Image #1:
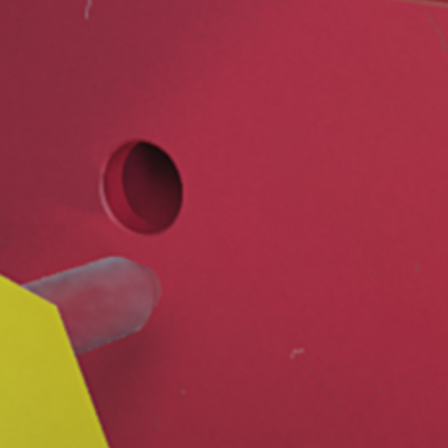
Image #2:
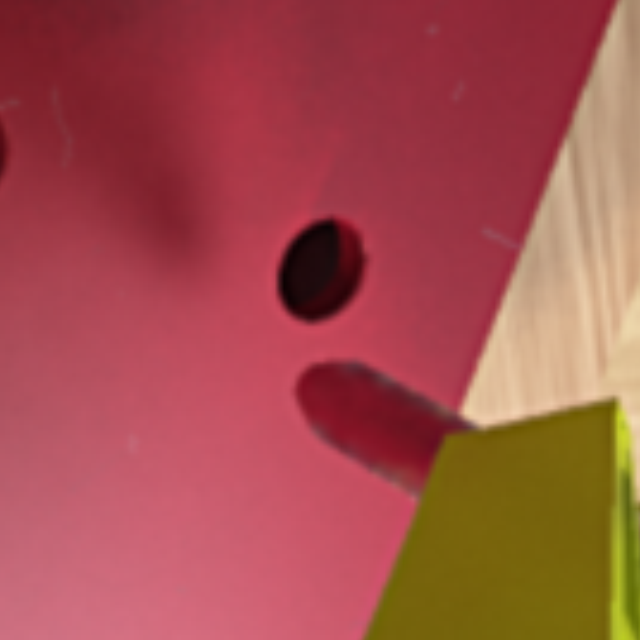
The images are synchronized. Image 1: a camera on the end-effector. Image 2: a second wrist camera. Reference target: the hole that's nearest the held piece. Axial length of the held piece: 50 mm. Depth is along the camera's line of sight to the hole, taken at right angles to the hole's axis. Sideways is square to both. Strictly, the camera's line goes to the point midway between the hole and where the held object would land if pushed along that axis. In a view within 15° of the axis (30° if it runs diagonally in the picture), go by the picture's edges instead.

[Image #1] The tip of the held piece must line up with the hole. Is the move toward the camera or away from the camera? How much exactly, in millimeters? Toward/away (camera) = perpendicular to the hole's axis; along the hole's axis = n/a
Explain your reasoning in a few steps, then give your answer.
Image #1: tip at x=142, y=287, hole at x=140, y=188
Image #2: tip at x=315, y=385, hole at x=323, y=269
Let g be the gap along the axis, d the offset away from image #1's camera, and s the offset downward in image #1
s ≈ 8.4 mm
In image #1 it looks 2.3 mm out along the axis: 0.53 g + 0.85 d - 0.04 s = 2.3
In image #2 it looks 3.7 mm out along the axis: 0.62 g - 0.45 d - 0.64 s = 3.7
Solving: g = 11.6 mm, d = -4.1 mm
Answer: 4.1 mm away
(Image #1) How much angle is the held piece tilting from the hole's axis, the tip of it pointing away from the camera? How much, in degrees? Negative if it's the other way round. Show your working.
If it were straight, the held piece would be seen about 33° from end-on
It's seen about 33° from end-on
Its back end leans 33 - 33 = 0°
Answer: 0
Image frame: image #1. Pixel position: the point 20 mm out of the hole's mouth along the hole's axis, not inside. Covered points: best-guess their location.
x=24, y=221
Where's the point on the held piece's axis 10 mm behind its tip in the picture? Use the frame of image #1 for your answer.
x=81, y=309
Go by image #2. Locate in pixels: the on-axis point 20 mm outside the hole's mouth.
x=464, y=342
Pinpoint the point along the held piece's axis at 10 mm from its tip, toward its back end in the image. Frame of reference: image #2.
x=389, y=428
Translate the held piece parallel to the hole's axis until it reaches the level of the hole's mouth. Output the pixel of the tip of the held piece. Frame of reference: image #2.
x=238, y=340
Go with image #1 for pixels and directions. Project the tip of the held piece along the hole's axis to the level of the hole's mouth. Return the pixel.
x=204, y=263
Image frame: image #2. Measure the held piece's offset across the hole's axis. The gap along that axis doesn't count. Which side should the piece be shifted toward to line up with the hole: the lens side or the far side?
the far side
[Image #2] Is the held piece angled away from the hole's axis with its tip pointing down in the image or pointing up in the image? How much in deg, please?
1 degree down
